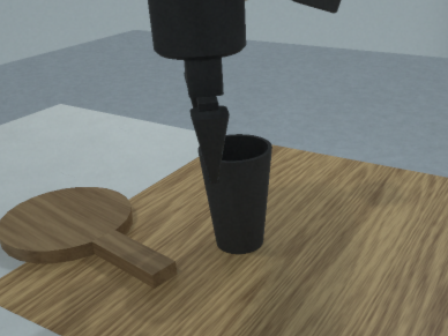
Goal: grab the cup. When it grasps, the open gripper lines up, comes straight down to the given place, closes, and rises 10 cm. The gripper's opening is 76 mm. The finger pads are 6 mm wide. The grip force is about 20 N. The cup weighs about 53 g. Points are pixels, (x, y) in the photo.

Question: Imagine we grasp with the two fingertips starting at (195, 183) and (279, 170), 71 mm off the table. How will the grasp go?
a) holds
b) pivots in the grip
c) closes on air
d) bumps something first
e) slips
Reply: a
